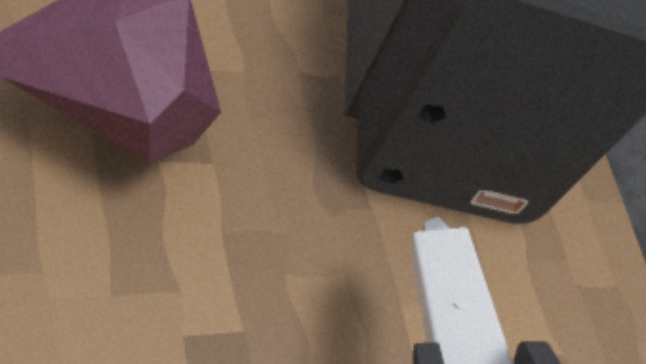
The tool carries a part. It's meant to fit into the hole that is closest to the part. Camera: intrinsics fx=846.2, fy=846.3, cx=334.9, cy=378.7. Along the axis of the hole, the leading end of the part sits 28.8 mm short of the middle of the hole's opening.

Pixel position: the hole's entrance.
[432, 114]

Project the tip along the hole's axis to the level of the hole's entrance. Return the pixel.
[432, 114]

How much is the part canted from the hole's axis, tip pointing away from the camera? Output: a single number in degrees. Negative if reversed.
+14

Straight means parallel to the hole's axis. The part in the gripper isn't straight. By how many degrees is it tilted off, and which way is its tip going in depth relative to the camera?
14°, tip away from the camera

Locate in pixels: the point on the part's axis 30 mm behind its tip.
[462, 334]

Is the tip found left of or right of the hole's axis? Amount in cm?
0.00 cm

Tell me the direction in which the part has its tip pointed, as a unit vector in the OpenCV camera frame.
[-0.10, -0.79, 0.61]

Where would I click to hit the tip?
[434, 225]

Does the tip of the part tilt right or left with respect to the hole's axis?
left

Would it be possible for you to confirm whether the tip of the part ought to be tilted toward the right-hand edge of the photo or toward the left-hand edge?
It ought to be tilted toward the right-hand edge.
